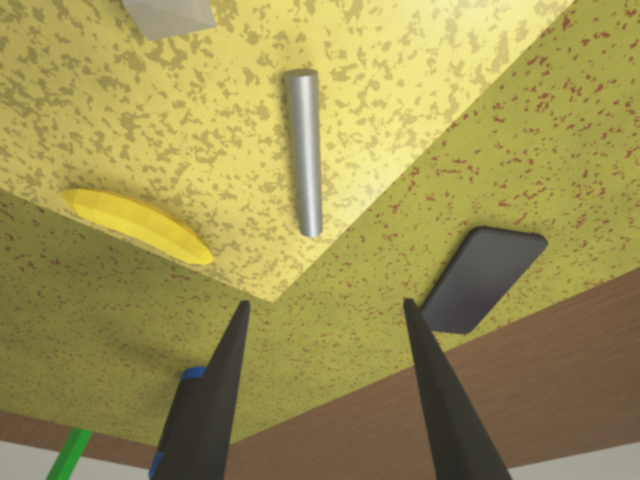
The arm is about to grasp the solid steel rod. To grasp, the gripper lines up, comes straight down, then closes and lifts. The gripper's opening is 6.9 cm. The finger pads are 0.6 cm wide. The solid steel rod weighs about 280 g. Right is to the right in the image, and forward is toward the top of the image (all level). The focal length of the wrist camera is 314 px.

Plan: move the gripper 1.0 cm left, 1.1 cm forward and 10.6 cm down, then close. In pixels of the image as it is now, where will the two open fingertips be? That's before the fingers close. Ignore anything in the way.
(258, 168) and (360, 166)

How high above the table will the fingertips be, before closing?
1.9 cm

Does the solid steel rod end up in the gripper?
No.

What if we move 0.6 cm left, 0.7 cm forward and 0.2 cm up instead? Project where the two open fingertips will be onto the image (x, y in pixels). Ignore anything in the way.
(232, 297) and (393, 294)

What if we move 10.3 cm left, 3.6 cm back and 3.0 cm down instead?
(95, 300) and (209, 298)

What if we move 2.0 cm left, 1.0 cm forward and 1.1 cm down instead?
(207, 271) and (358, 269)

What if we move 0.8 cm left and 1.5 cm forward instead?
(226, 281) and (391, 278)
